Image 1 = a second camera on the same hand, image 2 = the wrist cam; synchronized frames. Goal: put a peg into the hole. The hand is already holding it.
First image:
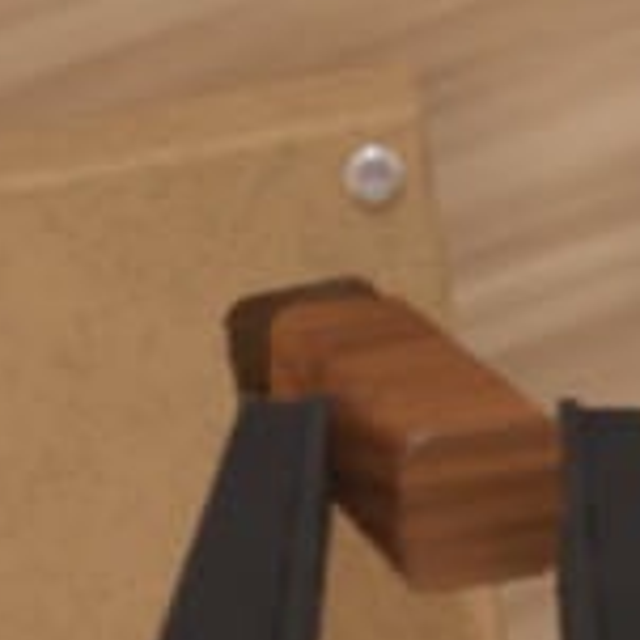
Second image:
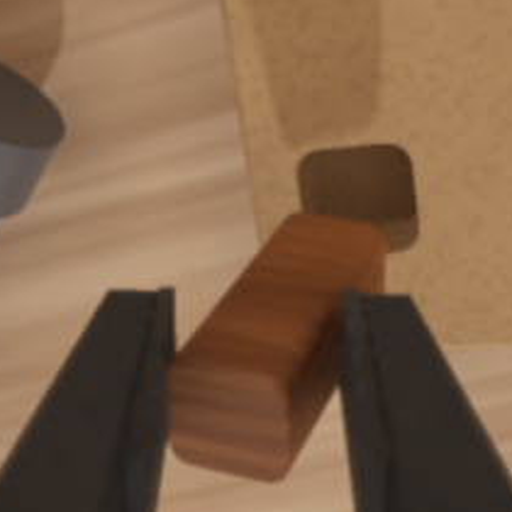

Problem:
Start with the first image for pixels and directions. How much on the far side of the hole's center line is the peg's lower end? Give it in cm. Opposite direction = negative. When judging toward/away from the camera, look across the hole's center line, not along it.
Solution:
-0.3
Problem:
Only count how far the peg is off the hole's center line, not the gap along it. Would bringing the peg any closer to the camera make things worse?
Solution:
Yes
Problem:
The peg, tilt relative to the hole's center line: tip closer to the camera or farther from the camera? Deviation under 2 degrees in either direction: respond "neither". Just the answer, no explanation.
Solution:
Farther
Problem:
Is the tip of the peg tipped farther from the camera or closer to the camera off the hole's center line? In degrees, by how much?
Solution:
4 degrees farther
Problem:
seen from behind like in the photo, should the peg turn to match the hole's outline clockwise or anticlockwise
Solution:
anticlockwise
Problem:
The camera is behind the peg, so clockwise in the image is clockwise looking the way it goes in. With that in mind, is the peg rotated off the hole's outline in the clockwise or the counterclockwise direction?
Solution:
It's rotated off in the clockwise direction.
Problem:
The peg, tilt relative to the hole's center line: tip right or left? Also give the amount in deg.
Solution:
13 degrees left
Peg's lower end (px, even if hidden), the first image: (342, 370)
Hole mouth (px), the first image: (311, 358)
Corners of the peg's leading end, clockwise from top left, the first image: (273, 311), (406, 296), (408, 426), (277, 444)
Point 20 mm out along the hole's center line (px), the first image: (332, 453)
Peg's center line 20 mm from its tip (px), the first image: (418, 442)
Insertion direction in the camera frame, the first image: [-0.17, -0.37, 0.91]
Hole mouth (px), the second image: (358, 201)
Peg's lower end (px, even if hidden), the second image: (334, 263)
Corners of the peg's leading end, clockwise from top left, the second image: (287, 211), (384, 227), (381, 315), (287, 298)
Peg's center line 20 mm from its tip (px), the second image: (276, 348)
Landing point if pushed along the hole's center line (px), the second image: (343, 228)
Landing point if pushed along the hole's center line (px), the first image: (329, 319)
